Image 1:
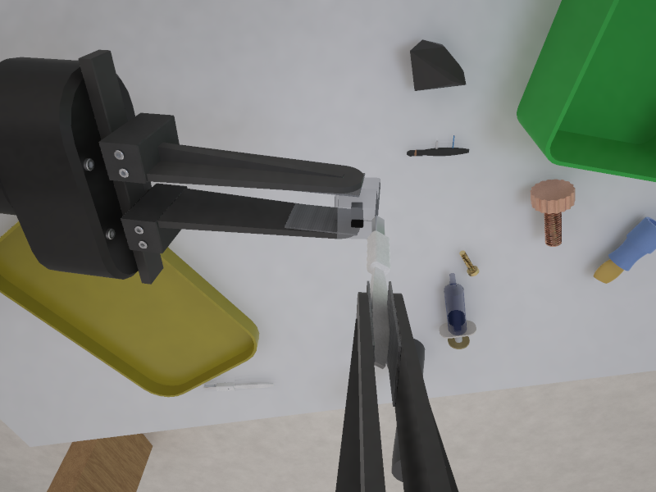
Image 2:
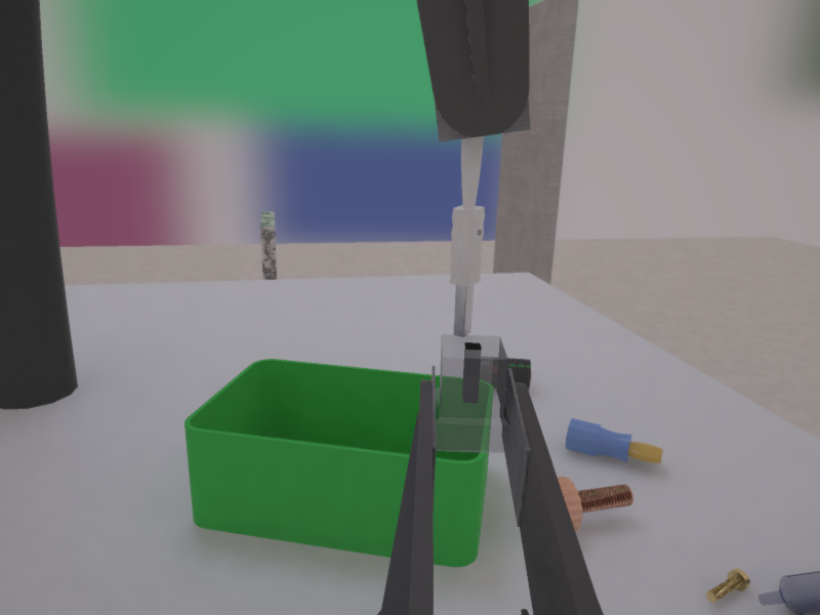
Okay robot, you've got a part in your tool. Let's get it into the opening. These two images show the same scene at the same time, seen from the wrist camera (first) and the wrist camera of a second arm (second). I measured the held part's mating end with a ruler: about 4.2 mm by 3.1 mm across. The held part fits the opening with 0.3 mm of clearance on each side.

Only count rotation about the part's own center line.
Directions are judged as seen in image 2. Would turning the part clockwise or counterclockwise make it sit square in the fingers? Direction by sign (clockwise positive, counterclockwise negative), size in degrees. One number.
-30.9

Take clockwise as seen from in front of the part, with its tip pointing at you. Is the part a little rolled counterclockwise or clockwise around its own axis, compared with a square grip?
counterclockwise

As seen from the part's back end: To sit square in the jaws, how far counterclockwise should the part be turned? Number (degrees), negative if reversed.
+30.9

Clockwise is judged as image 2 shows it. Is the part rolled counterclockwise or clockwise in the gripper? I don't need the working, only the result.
clockwise
